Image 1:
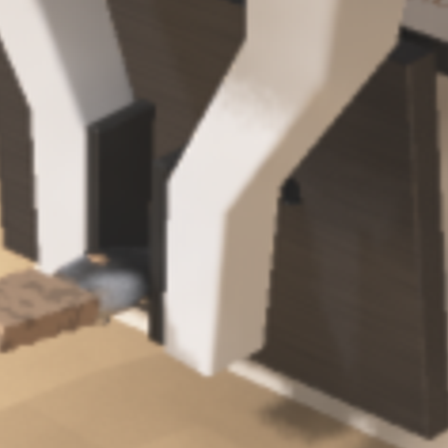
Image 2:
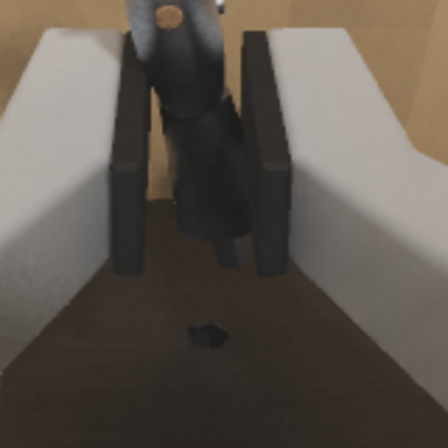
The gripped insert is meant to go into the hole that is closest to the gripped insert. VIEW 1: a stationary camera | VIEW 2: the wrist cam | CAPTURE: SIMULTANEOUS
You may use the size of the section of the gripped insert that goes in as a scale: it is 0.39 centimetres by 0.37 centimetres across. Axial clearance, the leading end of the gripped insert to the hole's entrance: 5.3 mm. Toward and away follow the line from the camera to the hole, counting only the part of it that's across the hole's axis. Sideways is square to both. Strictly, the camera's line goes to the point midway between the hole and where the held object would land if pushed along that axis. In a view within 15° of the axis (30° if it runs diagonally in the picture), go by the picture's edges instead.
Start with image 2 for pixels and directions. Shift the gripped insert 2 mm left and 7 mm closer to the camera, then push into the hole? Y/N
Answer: No. Tilt the gripped insert's rear end 9.5 degrees right and 18.9 degrees farther from the camera, pivoting on its leading end. Roll it 6.1 degrees counterclockwise, as seen from its rear end. Then make that move, and guide it straight in.
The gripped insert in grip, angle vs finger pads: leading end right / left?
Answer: Right
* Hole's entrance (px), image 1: (288, 190)
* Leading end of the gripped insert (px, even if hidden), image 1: (242, 241)
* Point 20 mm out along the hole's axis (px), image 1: (182, 246)
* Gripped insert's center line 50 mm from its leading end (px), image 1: (40, 302)
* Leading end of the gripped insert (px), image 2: (233, 257)
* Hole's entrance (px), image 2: (208, 335)
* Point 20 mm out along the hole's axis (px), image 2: (210, 172)
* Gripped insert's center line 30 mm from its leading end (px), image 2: (184, 56)
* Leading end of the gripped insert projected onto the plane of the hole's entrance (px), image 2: (232, 296)
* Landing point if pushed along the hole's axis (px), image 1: (270, 226)
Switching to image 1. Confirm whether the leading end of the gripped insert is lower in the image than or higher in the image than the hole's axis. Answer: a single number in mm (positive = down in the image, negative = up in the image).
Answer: 3
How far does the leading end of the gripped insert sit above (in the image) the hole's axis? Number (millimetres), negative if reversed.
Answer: -3
